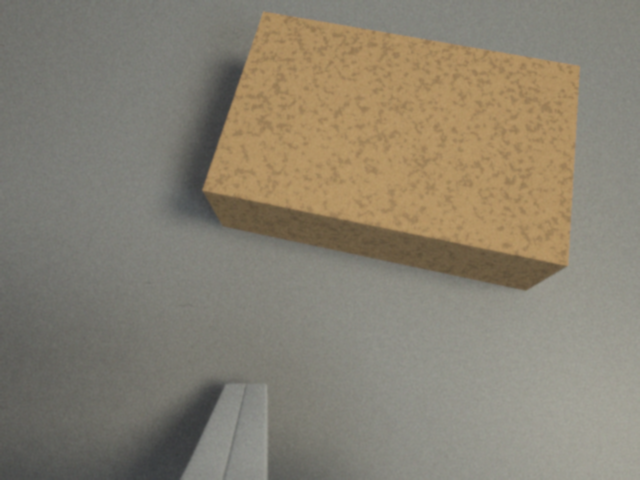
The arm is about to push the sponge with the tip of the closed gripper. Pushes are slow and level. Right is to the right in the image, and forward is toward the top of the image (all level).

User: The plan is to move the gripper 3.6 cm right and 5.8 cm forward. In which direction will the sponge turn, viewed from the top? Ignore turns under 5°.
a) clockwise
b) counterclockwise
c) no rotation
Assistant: c

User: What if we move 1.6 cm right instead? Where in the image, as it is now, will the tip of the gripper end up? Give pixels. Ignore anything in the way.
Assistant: [306, 388]
